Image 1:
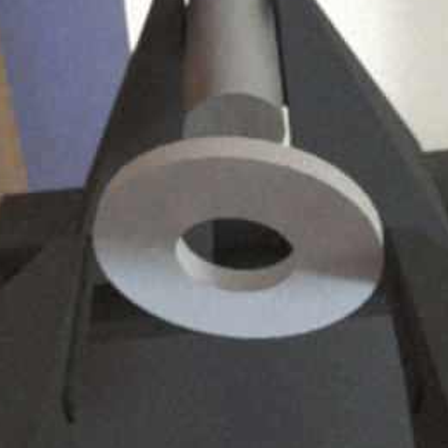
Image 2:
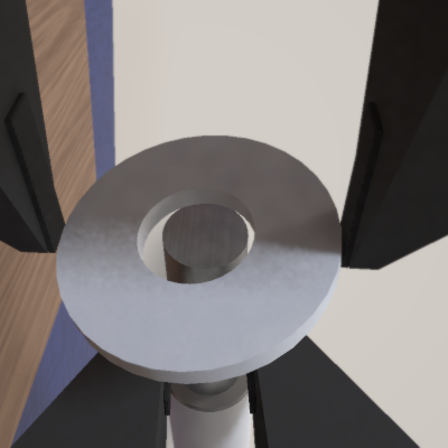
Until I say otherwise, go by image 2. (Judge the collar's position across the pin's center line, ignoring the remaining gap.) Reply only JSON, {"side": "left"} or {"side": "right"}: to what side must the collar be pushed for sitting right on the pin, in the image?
{"side": "right"}
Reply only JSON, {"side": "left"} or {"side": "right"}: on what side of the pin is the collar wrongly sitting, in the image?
{"side": "left"}
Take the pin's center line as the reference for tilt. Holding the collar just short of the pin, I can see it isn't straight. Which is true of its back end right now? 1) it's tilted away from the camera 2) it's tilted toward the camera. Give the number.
2
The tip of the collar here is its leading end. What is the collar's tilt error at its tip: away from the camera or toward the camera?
The tip is off by 2° away from the camera.
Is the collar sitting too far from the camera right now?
No
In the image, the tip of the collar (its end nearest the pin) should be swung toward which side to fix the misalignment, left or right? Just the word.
left
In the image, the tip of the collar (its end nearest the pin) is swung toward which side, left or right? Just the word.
right
